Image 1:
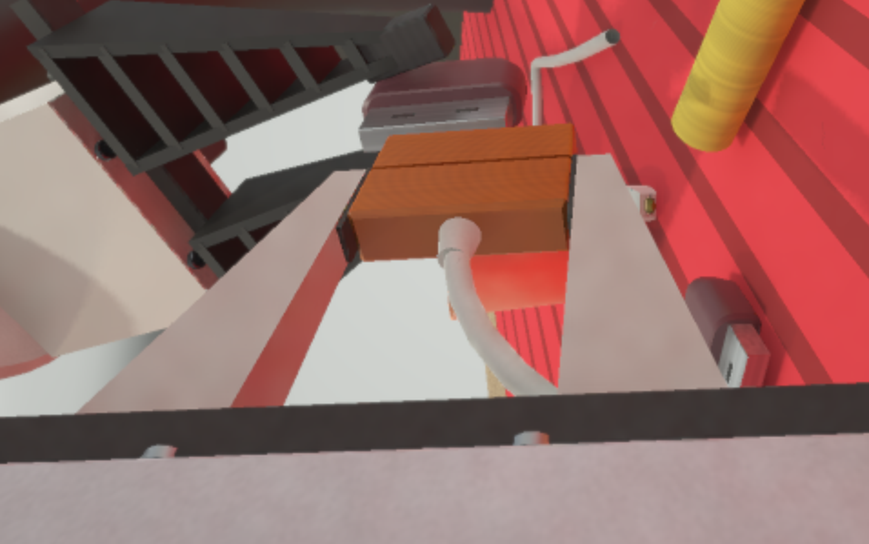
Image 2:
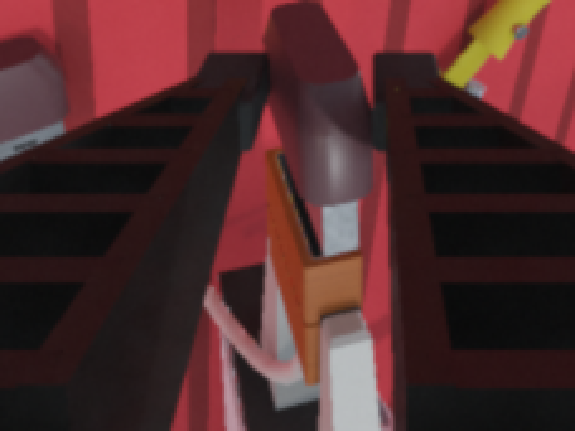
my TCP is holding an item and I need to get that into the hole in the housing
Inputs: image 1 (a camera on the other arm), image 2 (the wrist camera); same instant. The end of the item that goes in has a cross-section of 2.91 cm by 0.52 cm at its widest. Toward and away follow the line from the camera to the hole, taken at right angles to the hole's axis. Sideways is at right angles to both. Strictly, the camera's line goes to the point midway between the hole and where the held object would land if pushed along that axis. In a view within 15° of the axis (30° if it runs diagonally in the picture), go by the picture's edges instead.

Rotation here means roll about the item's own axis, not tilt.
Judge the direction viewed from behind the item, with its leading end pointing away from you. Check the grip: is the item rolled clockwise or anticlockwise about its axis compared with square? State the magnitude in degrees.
anticlockwise, 18°

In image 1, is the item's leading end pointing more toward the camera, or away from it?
toward
